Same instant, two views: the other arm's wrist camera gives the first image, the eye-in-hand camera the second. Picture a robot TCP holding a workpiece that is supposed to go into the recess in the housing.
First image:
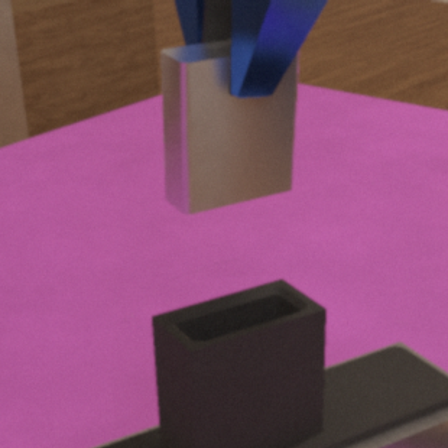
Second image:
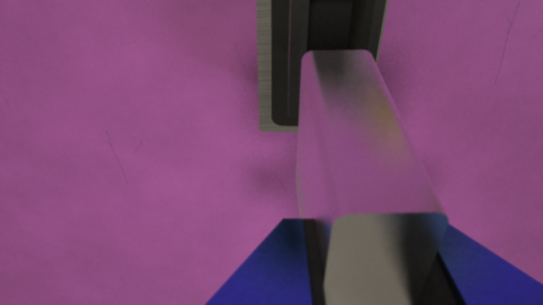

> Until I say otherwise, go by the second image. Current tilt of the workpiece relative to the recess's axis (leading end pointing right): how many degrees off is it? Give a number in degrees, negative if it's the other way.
-3.4

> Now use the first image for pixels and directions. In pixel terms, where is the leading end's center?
(229, 193)

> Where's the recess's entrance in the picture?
(239, 312)

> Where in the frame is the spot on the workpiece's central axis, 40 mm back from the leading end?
(231, 55)

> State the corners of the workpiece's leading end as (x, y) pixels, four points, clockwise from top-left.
(162, 197), (270, 173), (295, 189), (185, 215)

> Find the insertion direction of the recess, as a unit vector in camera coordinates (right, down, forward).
[0.02, 0.87, 0.50]

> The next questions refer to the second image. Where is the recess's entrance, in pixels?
(333, 49)

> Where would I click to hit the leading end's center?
(329, 127)

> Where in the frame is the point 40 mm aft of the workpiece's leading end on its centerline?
(367, 287)

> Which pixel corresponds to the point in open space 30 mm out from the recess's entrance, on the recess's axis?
(344, 107)

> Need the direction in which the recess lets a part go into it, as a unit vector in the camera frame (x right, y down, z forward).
[0.03, -0.64, 0.77]

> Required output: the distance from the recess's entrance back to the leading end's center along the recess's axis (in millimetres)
38 mm

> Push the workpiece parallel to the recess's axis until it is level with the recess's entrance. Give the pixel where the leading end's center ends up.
(320, 50)

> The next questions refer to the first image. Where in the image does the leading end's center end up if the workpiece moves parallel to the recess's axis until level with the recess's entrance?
(232, 307)

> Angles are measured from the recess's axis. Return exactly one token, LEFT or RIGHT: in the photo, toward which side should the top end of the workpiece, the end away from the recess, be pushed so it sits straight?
LEFT

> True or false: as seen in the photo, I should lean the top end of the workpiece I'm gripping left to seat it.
True

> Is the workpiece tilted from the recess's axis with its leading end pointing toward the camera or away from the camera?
away
